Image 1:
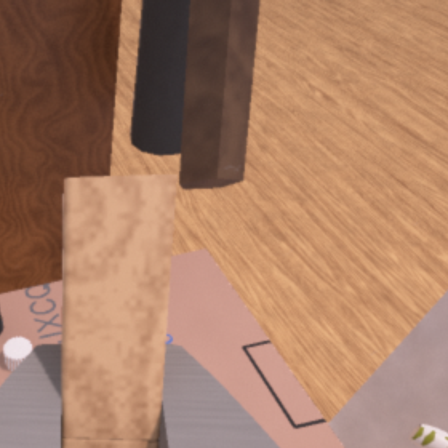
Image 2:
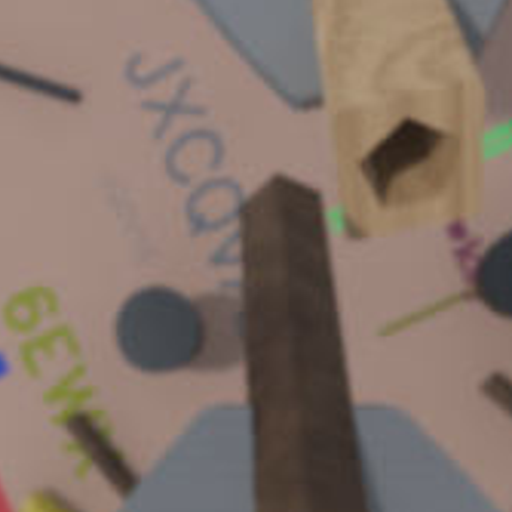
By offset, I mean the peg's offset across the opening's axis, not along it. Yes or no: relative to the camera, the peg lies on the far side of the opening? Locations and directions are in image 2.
Yes
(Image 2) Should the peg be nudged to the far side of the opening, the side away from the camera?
No
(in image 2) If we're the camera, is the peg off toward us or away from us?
away from us
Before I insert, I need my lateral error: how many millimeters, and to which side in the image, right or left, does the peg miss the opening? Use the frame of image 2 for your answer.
13.7 mm, left
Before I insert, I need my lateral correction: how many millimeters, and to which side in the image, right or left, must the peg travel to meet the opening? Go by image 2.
13.7 mm, right
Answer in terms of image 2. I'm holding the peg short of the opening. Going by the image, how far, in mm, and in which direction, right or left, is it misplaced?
13.7 mm, left
